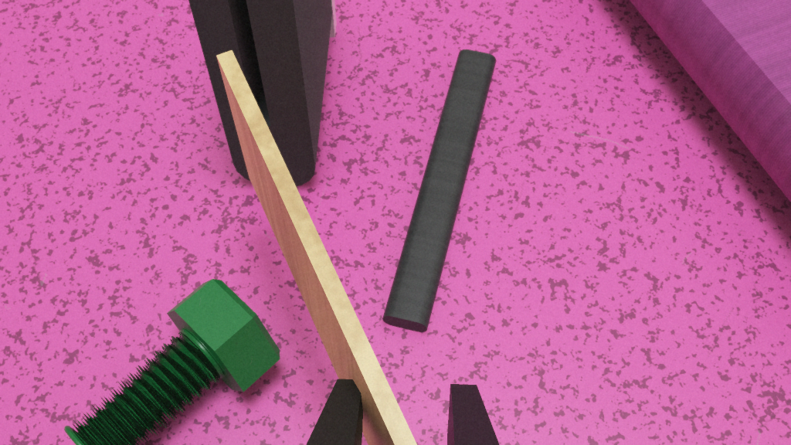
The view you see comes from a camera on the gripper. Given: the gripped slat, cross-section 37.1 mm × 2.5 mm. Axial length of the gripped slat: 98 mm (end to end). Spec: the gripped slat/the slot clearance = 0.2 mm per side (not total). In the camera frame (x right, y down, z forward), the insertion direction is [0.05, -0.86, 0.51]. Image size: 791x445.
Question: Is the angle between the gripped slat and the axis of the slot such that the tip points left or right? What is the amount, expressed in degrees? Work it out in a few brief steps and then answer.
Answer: Tip at (241, 120)
50 mm back along its center line: (363, 387)
If it were straight, that would be at (192, 410)
The difference has a component of 165.6 px right
At about 7.1 px/mm, that's 165.6 / 7.1 = 23.3 mm
Its back end leans asin(23.3 / 50) = 28° that way, so its tip points left
Answer: left, 28°
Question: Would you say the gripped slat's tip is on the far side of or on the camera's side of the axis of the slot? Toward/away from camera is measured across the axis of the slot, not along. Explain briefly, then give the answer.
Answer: Tip at (241, 120), slot at (249, 60)
Gap along the axis ≈ 12.1 mm
Pushed straight in, it lands at (250, 64)
Its miss has a component of 3.9 px away from the camera
Scale that way ≈ 3.74 px/mm
Offset = 3.9 / 3.74 = 1.0 mm
Answer: far side
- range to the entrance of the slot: 15.7 cm
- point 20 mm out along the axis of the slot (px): (233, 155)
